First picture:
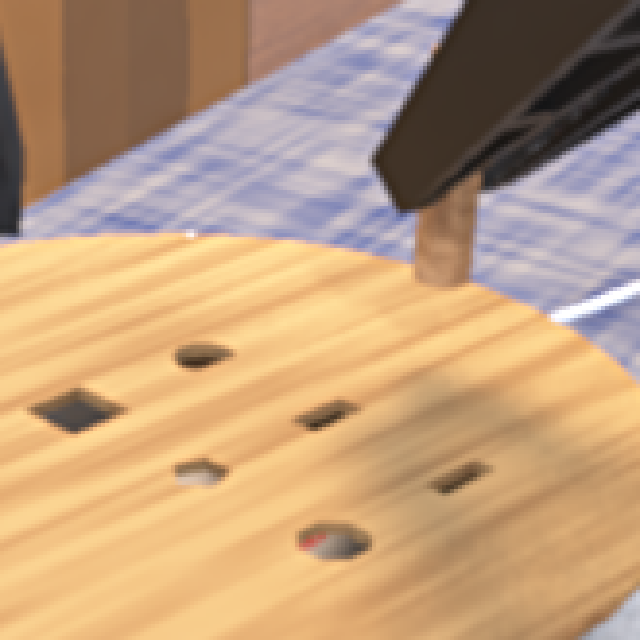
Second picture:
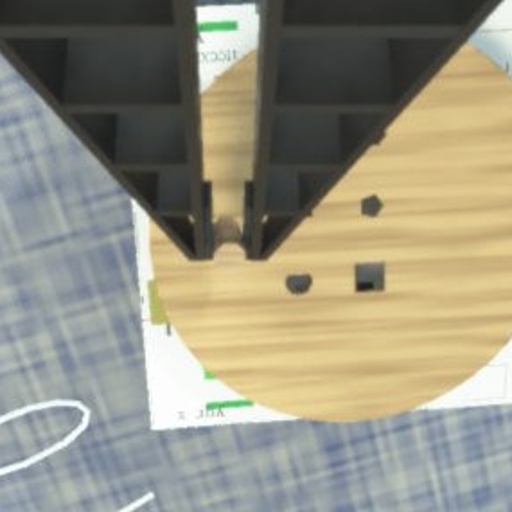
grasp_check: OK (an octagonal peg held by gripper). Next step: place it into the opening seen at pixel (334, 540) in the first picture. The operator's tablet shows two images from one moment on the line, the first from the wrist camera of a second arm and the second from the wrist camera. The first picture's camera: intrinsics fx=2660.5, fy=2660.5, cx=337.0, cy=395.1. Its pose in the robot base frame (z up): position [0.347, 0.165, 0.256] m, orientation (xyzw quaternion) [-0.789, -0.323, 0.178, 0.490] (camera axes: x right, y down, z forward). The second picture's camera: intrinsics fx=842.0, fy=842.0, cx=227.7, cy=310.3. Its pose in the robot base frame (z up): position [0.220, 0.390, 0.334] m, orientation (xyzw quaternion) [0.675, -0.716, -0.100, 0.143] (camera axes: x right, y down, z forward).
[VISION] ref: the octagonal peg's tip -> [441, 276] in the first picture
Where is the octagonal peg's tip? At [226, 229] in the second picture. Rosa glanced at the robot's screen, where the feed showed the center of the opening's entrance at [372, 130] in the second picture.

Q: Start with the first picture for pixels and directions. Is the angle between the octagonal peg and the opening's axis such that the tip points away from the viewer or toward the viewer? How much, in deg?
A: Toward, 1 degree
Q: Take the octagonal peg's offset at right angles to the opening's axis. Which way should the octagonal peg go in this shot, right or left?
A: It should go left.
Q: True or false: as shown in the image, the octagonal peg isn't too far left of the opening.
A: True
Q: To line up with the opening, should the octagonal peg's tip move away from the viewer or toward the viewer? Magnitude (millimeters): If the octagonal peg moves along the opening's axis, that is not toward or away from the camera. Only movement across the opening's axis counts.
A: Toward, 43.2 mm
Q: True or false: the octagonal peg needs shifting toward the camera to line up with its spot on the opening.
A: True
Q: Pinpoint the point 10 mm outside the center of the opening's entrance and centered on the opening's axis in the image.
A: [337, 454]
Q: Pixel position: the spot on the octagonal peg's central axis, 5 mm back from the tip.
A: [445, 236]
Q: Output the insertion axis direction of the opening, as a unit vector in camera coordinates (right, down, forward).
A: [-0.04, 0.89, 0.46]
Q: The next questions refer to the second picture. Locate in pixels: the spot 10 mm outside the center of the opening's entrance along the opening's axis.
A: [381, 136]
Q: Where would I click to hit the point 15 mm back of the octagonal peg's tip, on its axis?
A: [228, 244]
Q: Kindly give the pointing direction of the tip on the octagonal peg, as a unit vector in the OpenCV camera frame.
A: [-0.04, -0.33, 0.94]
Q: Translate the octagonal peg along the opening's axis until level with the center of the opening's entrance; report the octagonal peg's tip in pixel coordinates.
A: [223, 219]
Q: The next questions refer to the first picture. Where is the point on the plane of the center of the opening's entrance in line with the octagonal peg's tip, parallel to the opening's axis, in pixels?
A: [436, 359]
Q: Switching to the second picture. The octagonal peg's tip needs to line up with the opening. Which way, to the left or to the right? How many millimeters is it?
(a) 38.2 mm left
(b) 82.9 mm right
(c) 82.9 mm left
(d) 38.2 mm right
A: d
